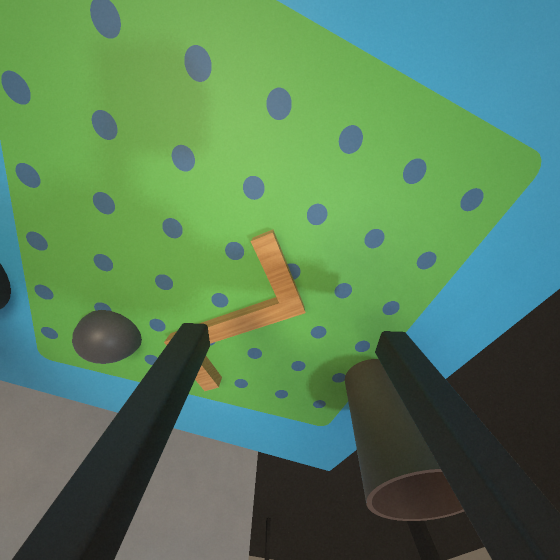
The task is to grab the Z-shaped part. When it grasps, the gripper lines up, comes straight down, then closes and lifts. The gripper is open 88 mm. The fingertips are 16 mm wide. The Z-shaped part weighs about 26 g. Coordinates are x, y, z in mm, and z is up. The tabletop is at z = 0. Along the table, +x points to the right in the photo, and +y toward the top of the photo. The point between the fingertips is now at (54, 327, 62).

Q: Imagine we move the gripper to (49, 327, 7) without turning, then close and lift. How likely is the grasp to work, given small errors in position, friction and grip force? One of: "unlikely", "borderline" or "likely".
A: likely

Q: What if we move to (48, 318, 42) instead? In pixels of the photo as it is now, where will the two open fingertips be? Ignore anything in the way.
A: (214, 323) and (351, 329)

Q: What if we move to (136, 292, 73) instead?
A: (362, 398) and (521, 404)

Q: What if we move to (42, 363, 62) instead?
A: (172, 269) and (367, 277)
